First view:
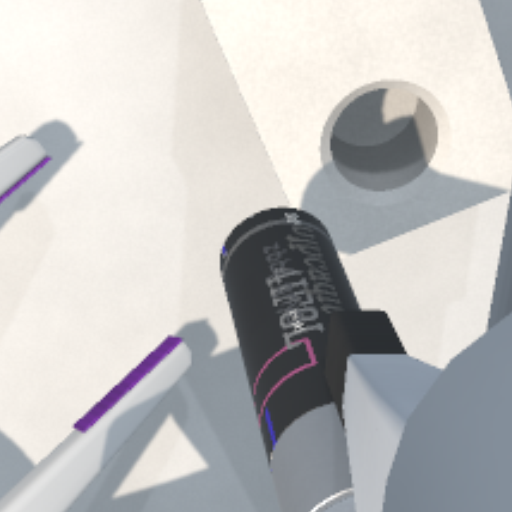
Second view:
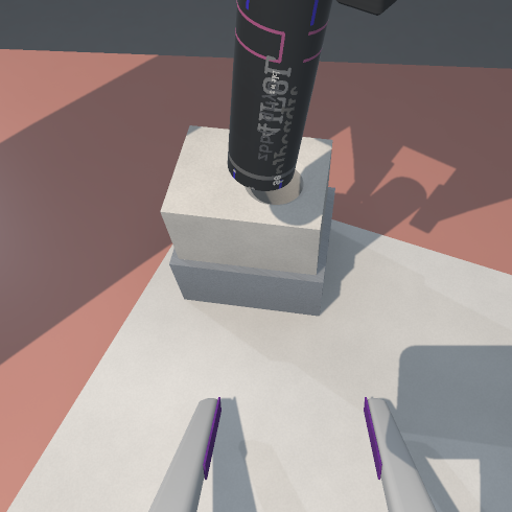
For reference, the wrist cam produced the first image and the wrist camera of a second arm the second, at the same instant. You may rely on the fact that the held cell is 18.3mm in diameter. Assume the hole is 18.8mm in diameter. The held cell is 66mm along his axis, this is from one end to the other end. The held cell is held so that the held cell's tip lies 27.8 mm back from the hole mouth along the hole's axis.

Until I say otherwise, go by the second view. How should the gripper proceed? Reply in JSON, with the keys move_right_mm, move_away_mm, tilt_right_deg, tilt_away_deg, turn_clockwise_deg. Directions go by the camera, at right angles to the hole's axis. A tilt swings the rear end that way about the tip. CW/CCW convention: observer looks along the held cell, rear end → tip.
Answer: {"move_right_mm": 4.5, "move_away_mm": 21.3, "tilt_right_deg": -10, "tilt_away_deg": -2, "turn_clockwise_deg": 0}
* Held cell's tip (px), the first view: [275, 257]
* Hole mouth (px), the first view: [385, 144]
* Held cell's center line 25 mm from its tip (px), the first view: [305, 346]
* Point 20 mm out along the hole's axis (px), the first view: [400, 185]
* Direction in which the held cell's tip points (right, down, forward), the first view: [-0.06, -0.62, 0.78]
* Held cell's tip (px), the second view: [261, 167]
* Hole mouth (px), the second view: [276, 179]
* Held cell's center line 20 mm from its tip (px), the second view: [270, 102]
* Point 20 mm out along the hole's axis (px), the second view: [274, 133]
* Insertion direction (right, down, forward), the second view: [0.00, 0.45, 0.89]
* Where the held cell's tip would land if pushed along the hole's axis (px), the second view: [266, 230]
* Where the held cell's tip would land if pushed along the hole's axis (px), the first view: [270, 193]
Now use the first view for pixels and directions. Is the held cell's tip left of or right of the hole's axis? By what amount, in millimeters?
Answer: 21 mm left
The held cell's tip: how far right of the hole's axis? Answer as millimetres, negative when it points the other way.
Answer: -21
